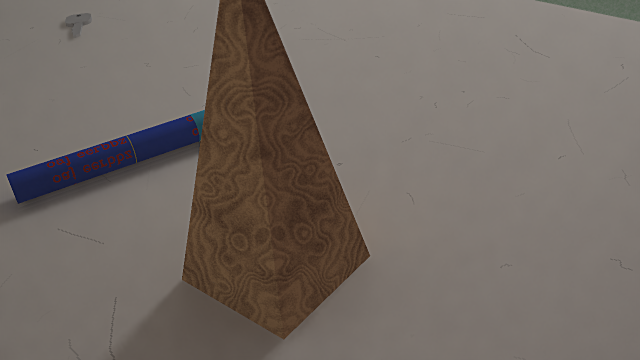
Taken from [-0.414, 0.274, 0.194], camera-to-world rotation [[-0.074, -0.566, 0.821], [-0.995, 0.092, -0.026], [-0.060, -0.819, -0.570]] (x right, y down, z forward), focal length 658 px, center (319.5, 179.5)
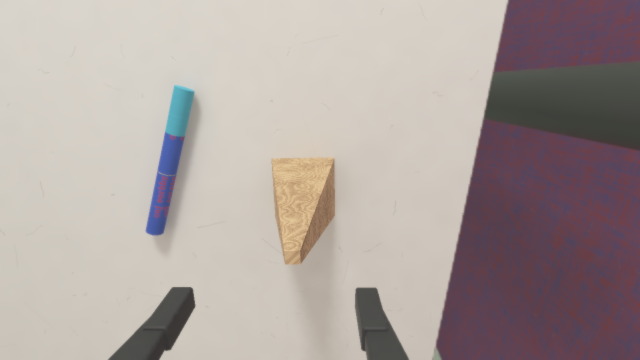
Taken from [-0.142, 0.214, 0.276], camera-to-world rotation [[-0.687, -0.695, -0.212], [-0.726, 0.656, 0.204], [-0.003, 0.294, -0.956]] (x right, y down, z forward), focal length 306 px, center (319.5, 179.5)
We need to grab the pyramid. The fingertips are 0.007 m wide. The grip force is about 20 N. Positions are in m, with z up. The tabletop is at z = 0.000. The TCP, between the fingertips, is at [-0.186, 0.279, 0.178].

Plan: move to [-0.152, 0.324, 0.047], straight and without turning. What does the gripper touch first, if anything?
The pyramid
